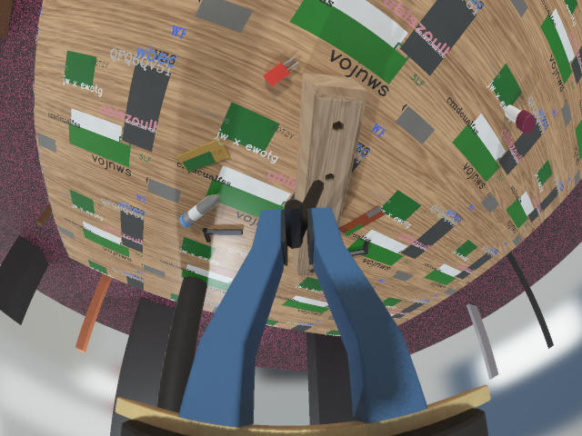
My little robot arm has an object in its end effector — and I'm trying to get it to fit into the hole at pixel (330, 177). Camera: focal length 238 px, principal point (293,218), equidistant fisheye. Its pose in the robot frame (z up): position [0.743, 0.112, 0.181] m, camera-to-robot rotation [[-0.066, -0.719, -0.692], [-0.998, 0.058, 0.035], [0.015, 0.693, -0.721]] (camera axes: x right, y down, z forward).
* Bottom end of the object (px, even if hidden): (318,184)
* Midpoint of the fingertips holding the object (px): (296,222)
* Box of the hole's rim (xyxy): [325, 173, 335, 182]
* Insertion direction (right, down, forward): [-0.02, -0.69, 0.72]
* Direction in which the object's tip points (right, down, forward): [0.30, -0.58, 0.76]
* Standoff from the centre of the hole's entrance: 25.7 mm
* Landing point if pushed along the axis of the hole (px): (314,162)
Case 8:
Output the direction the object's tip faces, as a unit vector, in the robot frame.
[-0.13, -0.31, -0.94]
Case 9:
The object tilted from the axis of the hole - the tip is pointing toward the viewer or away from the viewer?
Away
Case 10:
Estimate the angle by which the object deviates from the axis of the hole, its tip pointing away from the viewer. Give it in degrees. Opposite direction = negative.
11.0
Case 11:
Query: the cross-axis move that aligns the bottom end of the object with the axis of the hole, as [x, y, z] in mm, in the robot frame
[-13.3, -10.7, 0.0]
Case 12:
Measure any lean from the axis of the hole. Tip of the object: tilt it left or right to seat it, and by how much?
Left by 16.1°
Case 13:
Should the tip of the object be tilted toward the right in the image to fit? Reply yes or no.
no
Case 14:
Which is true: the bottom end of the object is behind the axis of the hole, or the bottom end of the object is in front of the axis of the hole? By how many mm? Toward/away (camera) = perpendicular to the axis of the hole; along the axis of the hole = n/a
15.1 mm in front
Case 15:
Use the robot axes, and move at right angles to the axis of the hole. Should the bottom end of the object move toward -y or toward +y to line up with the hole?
-y
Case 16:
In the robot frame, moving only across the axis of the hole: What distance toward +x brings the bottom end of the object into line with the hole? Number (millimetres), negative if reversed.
-13.3
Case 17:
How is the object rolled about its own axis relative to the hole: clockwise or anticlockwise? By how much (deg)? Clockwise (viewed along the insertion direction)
Hard to tell from this view: probably between 1.0 deg clockwise and 27.0 deg anticlockwise. A closer look or another angle would help.
